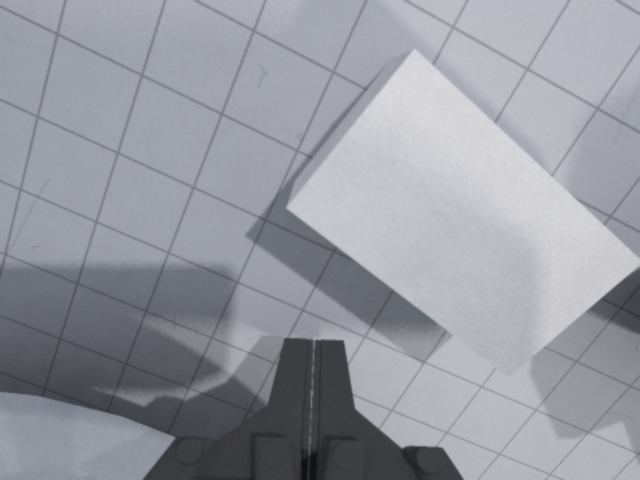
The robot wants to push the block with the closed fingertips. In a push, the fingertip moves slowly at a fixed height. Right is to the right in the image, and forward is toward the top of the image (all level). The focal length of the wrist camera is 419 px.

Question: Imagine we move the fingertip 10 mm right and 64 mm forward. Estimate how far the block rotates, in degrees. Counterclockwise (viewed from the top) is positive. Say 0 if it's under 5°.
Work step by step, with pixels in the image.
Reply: The push goes from (313, 359) to (360, 82).
In the image, it goes mostly up.
The center of mass is at (450, 216).
The push's line passes left of the center of mass.
Pushing up, left of the center of mass, turns it clockwise.
Answer: -44

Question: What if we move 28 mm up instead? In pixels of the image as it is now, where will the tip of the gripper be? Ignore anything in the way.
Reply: (309, 452)

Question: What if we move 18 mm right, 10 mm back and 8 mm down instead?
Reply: (380, 371)
